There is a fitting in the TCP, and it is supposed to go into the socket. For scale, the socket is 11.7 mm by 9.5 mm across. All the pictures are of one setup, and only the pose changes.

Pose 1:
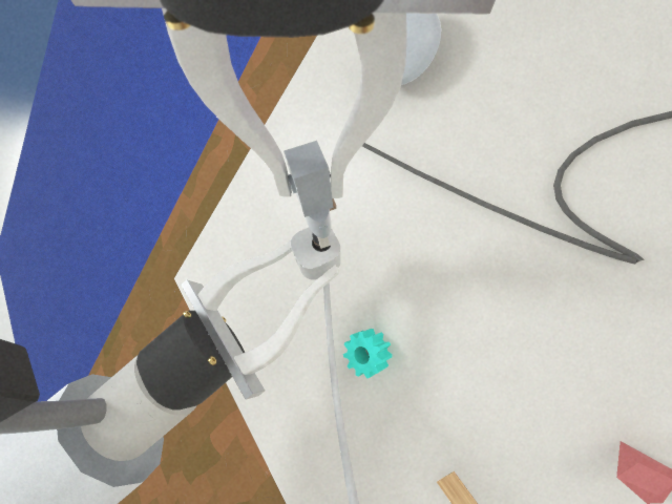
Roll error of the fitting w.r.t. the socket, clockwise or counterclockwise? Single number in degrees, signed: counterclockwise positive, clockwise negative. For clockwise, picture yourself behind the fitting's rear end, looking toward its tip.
-6.4

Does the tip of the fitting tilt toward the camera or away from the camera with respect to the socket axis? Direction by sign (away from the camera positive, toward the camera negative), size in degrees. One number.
-0.6

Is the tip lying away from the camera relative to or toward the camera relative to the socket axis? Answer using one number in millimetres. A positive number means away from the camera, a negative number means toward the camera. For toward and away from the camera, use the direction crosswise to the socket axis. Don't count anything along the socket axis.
0

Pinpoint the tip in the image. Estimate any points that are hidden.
(322, 240)

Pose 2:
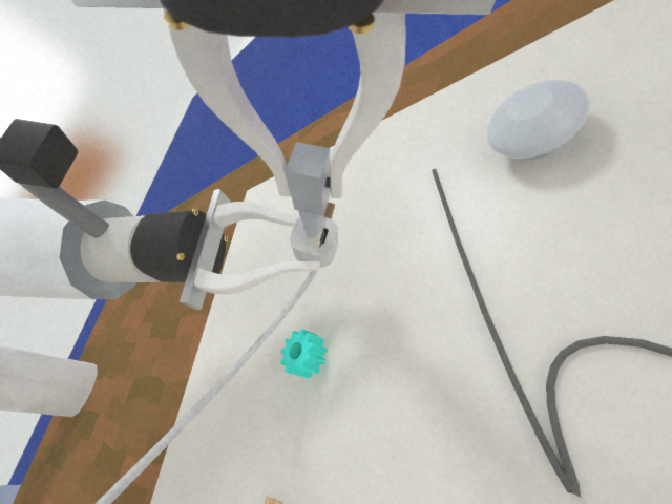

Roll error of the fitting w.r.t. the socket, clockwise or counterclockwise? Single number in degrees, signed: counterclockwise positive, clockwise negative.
+1.7

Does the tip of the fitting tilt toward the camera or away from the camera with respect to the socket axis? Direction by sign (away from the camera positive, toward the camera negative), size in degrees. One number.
0.0

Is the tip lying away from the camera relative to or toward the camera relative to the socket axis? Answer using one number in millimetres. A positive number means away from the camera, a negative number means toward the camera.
-4

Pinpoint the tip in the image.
(318, 239)

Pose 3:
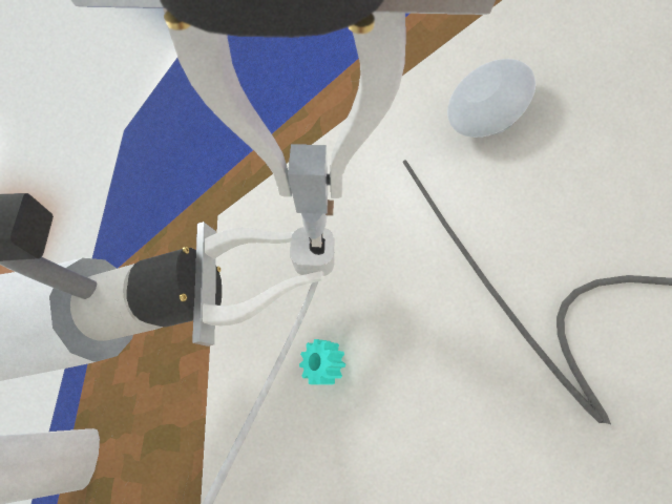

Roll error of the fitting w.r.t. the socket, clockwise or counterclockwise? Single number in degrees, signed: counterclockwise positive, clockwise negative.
0.0

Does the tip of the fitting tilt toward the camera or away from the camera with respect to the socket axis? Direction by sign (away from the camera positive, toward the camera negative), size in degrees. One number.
0.0

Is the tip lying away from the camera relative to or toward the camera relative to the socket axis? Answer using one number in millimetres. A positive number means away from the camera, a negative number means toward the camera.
0

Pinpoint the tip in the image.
(317, 239)

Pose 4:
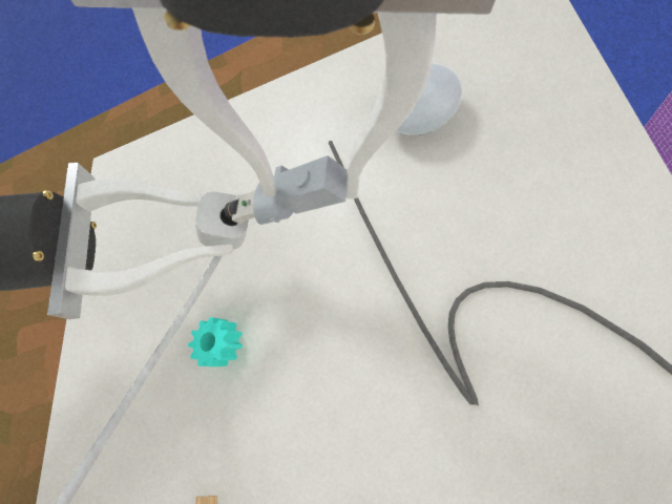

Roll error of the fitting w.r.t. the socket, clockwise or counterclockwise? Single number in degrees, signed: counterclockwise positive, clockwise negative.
-0.2

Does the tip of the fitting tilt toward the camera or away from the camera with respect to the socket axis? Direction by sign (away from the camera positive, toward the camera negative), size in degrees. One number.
+6.9

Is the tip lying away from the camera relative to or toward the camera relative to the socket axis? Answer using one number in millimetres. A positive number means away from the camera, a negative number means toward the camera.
+2

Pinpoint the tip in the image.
(232, 211)

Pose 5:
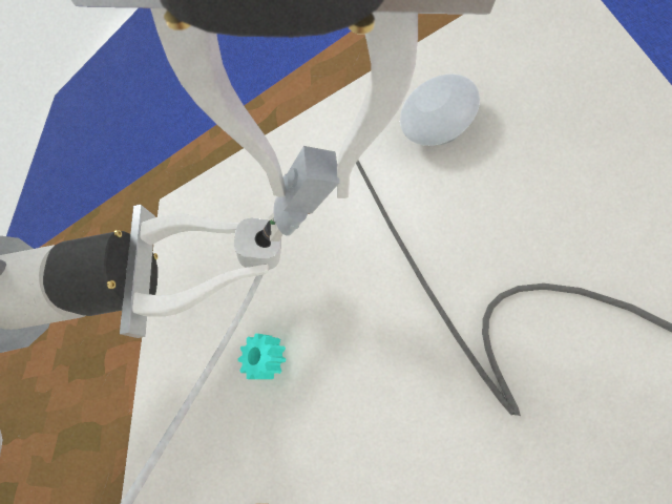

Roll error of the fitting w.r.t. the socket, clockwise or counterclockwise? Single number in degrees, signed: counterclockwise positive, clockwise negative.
+10.4

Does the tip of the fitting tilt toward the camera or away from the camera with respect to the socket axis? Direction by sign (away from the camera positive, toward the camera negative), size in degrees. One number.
+3.9

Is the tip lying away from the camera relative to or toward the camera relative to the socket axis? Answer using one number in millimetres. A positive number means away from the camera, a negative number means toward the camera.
-1

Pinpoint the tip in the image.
(271, 233)

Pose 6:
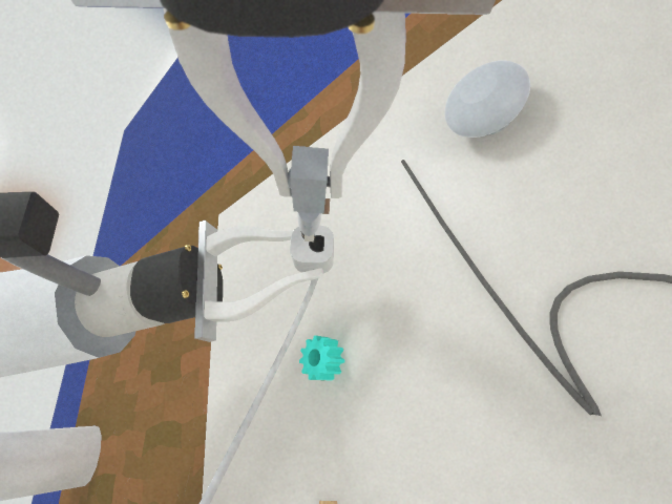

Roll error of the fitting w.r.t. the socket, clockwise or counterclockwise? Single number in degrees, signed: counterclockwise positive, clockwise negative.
0.0

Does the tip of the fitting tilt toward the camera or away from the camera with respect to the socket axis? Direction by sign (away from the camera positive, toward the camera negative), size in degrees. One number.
+5.0

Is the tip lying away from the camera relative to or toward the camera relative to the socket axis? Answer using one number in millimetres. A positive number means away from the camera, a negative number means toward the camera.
+1

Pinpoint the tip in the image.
(309, 233)

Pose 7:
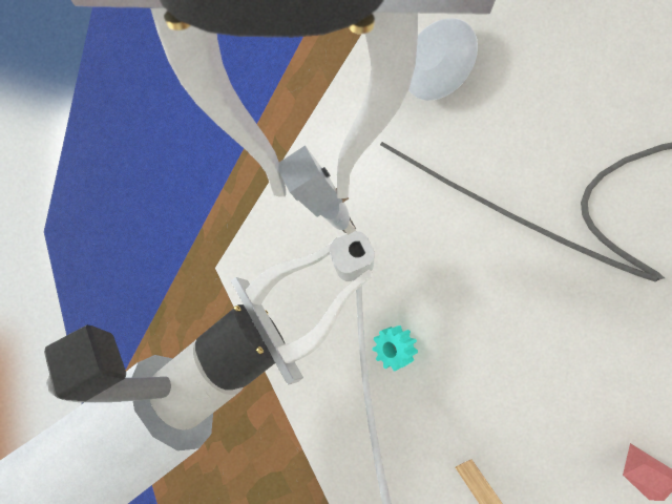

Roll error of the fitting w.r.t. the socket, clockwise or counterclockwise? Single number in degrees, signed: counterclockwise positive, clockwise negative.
+2.0

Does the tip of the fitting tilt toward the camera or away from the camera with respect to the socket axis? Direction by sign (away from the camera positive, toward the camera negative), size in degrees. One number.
+6.0

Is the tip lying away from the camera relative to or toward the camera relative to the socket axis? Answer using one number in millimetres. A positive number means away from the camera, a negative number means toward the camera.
+6

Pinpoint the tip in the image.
(349, 225)
